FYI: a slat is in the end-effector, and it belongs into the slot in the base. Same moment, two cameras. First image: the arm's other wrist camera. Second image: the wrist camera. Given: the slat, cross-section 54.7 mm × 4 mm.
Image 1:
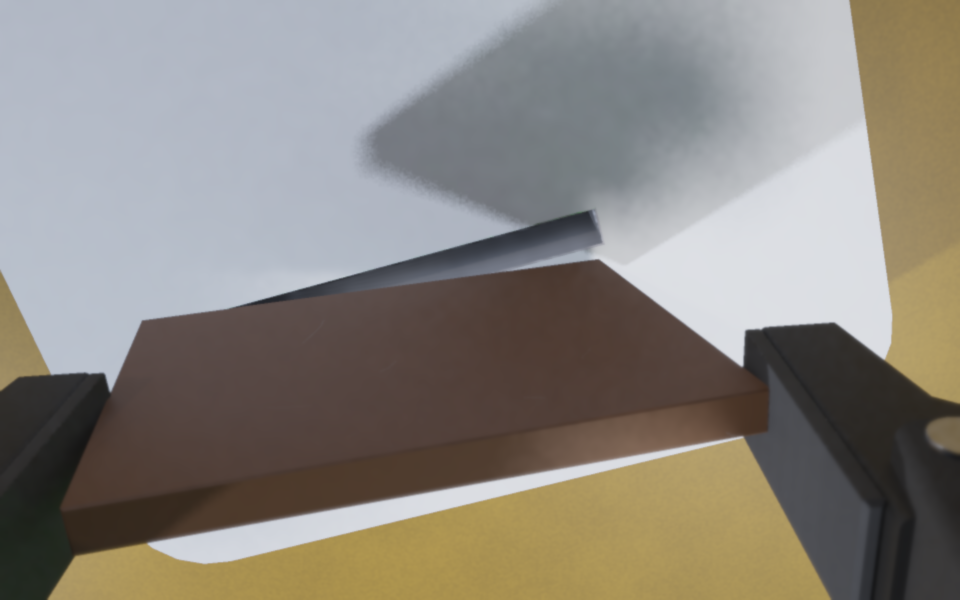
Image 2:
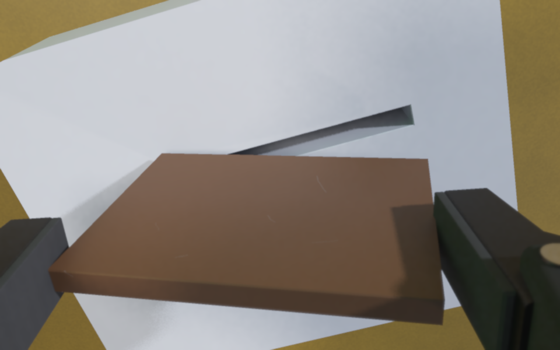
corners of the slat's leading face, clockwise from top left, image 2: (162, 152), (427, 158), (426, 177), (165, 169)
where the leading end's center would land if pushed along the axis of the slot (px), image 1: (390, 282)
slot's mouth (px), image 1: (389, 282)
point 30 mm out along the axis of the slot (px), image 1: (356, 379)
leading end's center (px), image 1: (382, 303)
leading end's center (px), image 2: (288, 164)
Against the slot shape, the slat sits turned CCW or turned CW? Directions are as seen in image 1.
CW
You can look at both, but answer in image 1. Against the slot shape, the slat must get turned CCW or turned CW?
CCW
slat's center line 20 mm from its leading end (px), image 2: (266, 214)
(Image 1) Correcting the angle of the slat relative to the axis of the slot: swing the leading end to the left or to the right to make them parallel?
right
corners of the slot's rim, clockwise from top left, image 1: (184, 320), (594, 209), (602, 243), (197, 351)
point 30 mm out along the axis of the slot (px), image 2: (293, 220)
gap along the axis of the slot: 8.0 mm
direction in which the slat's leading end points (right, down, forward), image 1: [-0.22, -0.30, 0.93]
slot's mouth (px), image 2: (286, 148)
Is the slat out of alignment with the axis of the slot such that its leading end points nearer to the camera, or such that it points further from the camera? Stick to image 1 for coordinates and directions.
further
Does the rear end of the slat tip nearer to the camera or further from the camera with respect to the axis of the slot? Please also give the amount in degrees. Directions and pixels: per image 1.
5.6° nearer
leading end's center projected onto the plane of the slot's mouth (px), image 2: (286, 148)
